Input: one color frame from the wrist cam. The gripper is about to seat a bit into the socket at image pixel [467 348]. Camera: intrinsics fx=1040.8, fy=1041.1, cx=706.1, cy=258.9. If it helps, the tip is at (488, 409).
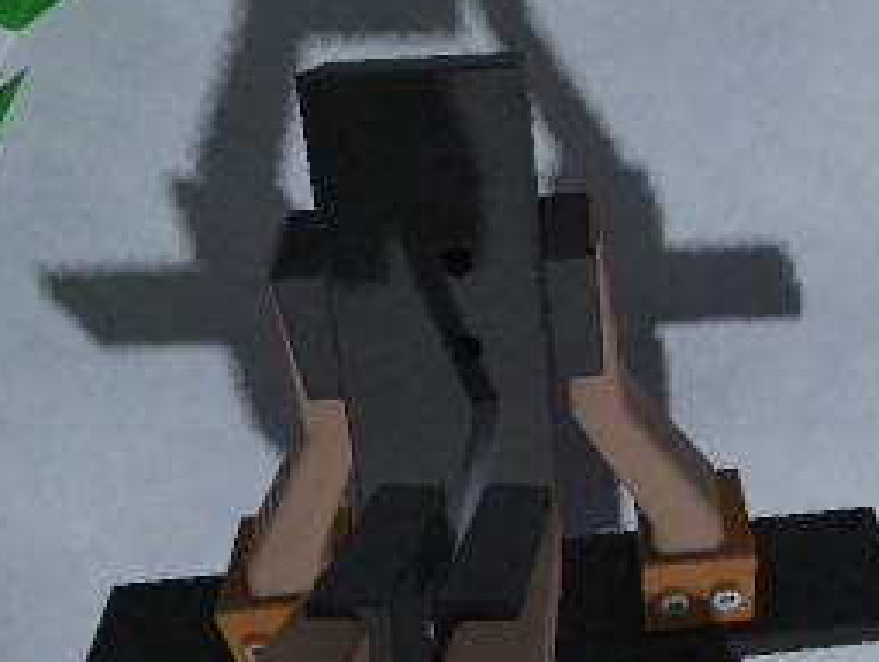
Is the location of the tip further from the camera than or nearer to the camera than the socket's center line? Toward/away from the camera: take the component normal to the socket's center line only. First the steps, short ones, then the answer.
Tip at (488, 409), socket at (467, 348)
Gap along the axis ≈ 0.3 mm
Pushed straight in, it lands at (488, 408)
Its miss has a component of 55.1 px further from the camera
Scale that way ≈ 8.1 px/mm
Offset = 55.1 / 8.1 = 6.8 mm
Answer: further

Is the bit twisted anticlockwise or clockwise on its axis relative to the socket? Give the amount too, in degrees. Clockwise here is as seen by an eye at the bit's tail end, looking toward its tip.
Can't tell exactly from this view: somewhere between 6 degrees clockwise and 25 degrees anticlockwise. A closer look or another angle would help.

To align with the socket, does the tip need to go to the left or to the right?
left

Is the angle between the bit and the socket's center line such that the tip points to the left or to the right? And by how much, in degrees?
1 degree right

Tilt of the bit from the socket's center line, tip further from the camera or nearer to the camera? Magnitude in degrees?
7 degrees nearer

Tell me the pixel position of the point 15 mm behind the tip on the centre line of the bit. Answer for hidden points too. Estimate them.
(472, 485)

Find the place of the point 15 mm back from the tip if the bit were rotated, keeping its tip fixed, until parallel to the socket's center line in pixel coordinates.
(477, 469)

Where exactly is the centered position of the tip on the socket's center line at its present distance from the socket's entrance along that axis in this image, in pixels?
(466, 349)
